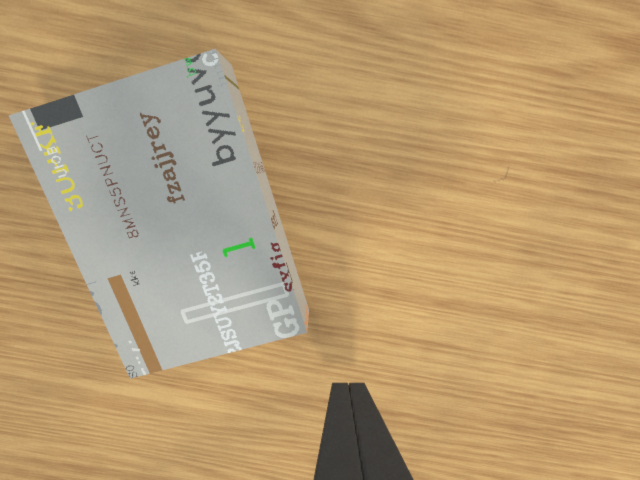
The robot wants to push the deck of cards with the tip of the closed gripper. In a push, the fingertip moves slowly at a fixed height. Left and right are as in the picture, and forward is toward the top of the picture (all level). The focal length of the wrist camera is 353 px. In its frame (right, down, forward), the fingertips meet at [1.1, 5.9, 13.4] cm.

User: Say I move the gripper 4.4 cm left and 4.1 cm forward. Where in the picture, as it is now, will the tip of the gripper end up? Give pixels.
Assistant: [225, 292]

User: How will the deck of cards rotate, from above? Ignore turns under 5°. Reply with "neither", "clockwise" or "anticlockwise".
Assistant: neither
